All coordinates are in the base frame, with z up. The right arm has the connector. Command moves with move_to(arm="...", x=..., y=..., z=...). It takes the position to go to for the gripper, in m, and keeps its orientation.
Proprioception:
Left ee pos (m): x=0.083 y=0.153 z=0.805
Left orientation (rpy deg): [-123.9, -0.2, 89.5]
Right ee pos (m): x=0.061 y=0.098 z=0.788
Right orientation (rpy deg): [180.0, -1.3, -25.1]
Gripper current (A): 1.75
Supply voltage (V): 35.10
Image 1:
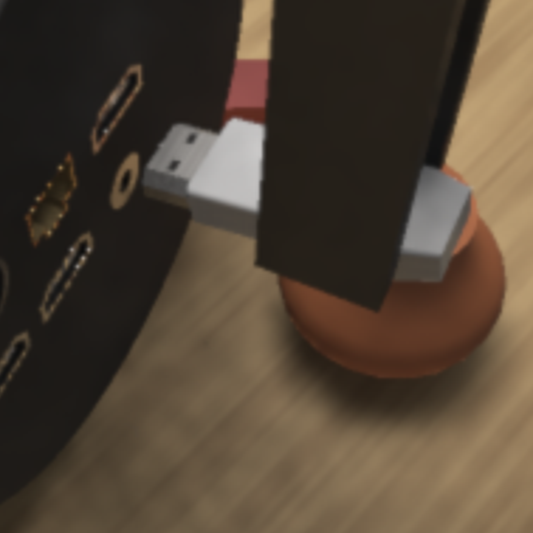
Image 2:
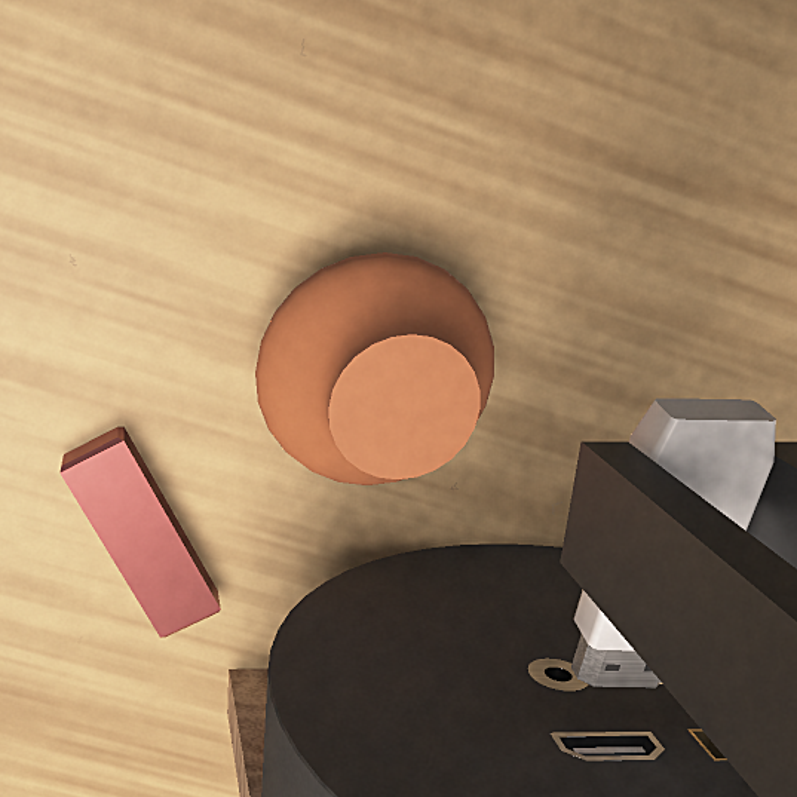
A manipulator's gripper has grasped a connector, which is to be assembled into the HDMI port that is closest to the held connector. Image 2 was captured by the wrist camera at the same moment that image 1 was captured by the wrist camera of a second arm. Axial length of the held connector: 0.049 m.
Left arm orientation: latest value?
[-123.9, -0.2, 89.5]
